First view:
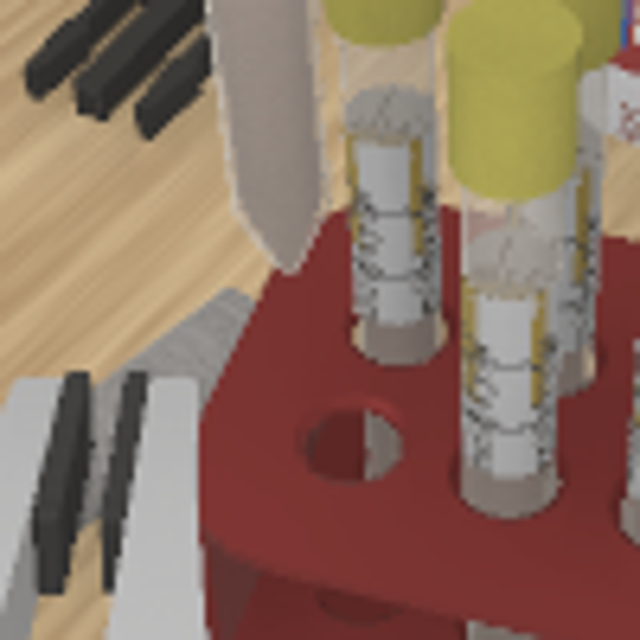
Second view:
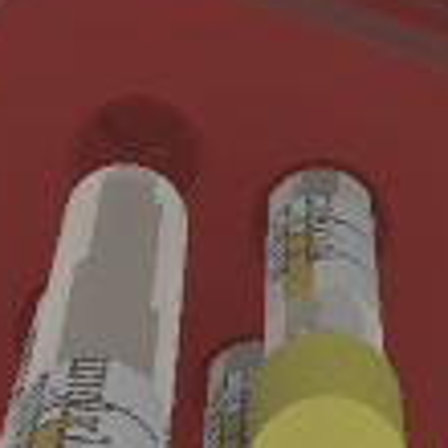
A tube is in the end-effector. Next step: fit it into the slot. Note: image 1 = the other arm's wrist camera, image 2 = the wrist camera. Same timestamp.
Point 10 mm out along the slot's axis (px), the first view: (347, 376)
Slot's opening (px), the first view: (352, 438)
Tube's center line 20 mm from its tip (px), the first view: (271, 106)
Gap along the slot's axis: 25.4 mm
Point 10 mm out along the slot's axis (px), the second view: (132, 198)
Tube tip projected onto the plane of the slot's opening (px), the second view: (147, 111)
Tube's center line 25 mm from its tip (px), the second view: (115, 294)

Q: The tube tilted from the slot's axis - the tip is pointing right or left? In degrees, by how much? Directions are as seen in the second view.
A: 1° left

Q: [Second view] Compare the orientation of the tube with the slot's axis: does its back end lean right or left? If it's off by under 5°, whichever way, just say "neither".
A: neither

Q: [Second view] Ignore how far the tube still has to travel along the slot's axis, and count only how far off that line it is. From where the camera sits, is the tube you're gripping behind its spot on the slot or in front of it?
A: In front

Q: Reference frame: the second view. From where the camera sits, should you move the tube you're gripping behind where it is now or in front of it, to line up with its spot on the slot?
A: Behind
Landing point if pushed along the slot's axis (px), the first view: (306, 434)
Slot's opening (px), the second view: (138, 166)
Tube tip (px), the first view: (288, 266)
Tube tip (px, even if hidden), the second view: (131, 193)

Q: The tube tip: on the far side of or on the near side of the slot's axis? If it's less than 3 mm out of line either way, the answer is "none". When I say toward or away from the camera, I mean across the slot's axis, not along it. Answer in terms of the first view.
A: none
